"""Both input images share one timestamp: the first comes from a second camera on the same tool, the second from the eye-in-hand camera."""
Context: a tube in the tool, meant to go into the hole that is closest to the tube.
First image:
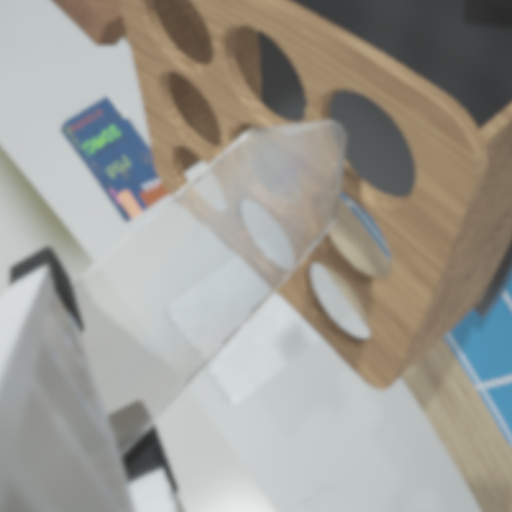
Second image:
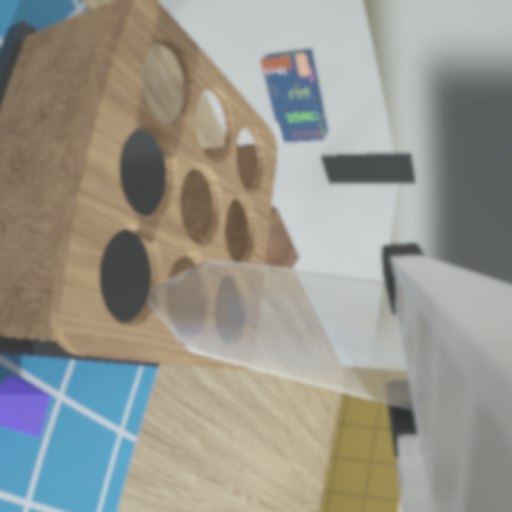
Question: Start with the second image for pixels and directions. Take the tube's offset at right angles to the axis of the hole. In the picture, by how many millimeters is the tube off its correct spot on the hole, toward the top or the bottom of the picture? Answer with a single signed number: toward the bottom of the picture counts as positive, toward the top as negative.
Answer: +7.3 mm
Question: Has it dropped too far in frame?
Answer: Yes
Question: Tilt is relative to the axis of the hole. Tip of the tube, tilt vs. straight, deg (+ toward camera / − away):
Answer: -15°
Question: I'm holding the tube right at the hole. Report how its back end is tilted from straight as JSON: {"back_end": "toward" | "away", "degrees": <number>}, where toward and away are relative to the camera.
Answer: {"back_end": "toward", "degrees": 15}
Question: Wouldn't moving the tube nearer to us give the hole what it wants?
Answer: Yes
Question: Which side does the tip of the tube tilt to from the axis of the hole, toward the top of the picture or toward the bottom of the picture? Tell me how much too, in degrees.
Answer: 5° up
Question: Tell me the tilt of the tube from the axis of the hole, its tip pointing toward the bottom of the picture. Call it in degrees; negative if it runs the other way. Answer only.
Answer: -5
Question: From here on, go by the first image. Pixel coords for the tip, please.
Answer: [334, 133]
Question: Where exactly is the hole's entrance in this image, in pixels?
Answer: [364, 149]
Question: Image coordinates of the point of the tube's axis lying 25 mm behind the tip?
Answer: [285, 183]
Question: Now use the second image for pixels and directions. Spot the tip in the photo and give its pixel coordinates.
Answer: [155, 297]
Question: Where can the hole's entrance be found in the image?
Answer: [133, 275]
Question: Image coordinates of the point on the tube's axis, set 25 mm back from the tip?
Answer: [207, 307]
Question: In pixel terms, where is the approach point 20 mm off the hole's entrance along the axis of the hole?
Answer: [181, 275]
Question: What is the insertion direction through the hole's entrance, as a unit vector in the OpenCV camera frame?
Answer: [-0.96, -0.07, 0.28]
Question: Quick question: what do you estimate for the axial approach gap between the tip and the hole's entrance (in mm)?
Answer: 7.2
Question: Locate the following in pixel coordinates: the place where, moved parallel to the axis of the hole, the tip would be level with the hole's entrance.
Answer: [139, 297]
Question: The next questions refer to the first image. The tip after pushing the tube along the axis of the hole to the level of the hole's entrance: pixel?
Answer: [352, 120]
